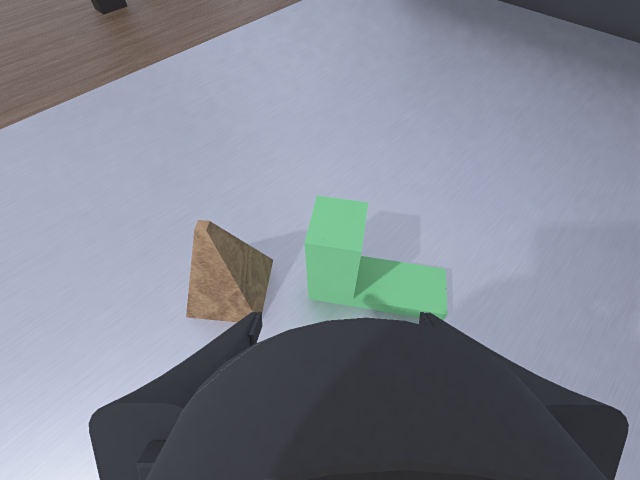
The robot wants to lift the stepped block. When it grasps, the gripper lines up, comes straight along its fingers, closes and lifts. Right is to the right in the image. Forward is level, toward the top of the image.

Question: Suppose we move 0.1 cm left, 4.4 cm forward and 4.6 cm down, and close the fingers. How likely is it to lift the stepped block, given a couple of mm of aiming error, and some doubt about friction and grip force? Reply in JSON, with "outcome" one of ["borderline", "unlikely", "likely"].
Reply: {"outcome": "unlikely"}
